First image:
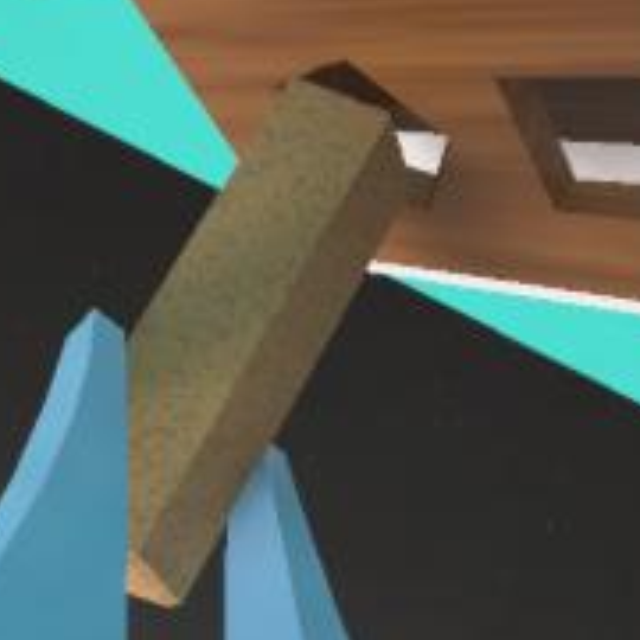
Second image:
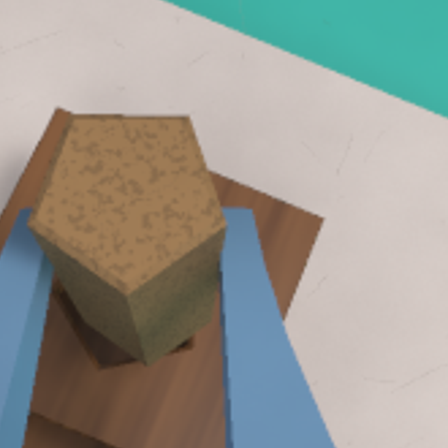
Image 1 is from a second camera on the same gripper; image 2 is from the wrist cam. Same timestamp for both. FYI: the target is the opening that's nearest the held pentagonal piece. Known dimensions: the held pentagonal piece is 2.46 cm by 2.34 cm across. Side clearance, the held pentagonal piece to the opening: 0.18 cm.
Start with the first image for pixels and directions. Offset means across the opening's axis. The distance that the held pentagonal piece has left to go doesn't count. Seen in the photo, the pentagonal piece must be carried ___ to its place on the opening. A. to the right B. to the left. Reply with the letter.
A
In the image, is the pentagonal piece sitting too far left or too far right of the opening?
Left
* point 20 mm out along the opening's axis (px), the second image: x=131, y=268
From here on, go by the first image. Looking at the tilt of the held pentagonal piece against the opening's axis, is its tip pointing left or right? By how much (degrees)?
left, 4 degrees
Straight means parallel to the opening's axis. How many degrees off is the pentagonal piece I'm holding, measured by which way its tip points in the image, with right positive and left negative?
-4°
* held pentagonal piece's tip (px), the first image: x=341, y=135
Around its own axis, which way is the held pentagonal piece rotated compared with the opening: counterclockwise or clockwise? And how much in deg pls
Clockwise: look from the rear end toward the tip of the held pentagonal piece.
counterclockwise, 23 degrees
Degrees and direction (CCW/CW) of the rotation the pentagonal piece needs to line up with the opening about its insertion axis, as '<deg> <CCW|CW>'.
23 CW
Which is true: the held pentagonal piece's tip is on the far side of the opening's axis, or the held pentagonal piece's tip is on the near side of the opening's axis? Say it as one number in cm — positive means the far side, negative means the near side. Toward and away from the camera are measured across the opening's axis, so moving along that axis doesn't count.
-0.31
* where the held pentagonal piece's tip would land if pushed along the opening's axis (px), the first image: x=353, y=117
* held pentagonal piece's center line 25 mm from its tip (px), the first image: x=262, y=268
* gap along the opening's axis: 0.35 cm
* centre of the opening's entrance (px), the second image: x=131, y=296
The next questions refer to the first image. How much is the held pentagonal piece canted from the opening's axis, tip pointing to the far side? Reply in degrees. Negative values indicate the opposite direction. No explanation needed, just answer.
+2
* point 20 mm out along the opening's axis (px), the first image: x=291, y=237
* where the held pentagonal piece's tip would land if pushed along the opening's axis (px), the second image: x=148, y=306
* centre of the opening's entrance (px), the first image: x=361, y=137
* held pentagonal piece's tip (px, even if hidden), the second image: x=148, y=302
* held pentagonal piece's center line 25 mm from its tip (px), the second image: x=143, y=274
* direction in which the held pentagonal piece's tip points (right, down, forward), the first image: [0.48, -0.82, 0.32]
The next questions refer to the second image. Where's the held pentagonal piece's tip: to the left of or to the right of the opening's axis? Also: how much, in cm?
right, 0.35 cm
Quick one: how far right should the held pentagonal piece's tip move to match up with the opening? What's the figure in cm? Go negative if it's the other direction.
-0.35
